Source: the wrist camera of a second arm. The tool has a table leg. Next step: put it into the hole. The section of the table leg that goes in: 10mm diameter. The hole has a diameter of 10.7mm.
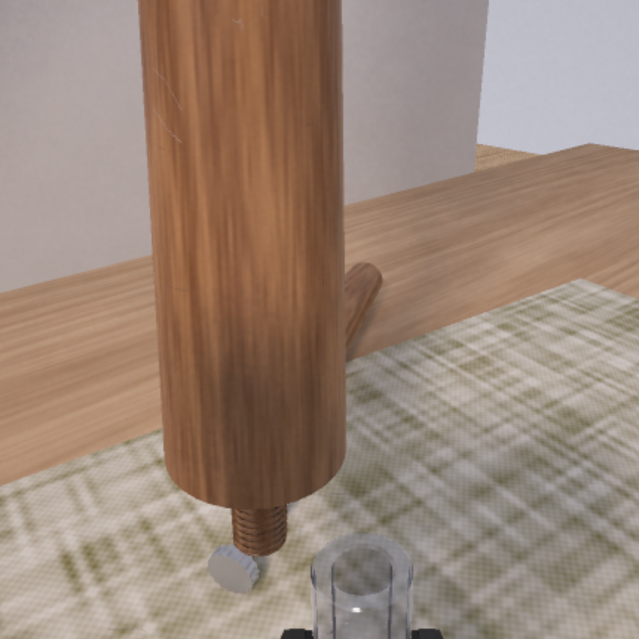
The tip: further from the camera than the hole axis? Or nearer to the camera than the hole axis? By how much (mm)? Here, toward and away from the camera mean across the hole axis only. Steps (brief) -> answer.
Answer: Tip at x=260, y=537, hole at x=361, y=567
Gap along the axis ≈ 0.5 mm
Pushed straight in, it lands at x=260, y=539
Its miss has a component of 36.6 px further from the camera
Scale that way ≈ 4.13 px/mm
Offset = 36.6 / 4.13 = 8.9 mm
Final answer: 8.9 mm further

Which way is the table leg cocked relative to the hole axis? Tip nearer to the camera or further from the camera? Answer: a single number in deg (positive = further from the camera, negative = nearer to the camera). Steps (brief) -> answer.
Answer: If it were straight, the table leg would be seen about 48° from end-on
It's seen about 43° from end-on
Its rear end leans 48 - 43 = 5° nearer to the camera, so its tip points further from the camera
Final answer: 5

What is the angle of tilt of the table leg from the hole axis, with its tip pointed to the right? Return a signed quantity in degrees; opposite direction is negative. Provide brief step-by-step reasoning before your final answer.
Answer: Tip at x=260, y=537
50 mm back along its center line: x=252, y=287
If it were straight, that would be at x=237, y=278
The difference has a component of 16.3 px to the right
At about 6.93 px/mm, that's 16.3 / 6.93 = 2.4 mm
Its rear end leans asin(2.4 / 50) = 3° that way, so its tip points to the left
Final answer: -3

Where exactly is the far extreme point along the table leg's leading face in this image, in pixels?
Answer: x=261, y=517

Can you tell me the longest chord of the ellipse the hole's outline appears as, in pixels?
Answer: 61

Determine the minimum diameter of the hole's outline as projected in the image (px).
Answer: 47

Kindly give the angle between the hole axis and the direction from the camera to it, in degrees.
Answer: 44

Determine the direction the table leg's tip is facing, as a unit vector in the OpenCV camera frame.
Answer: [-0.05, 0.87, 0.48]

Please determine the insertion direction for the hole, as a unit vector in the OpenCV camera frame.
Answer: [0.00, 0.91, 0.43]
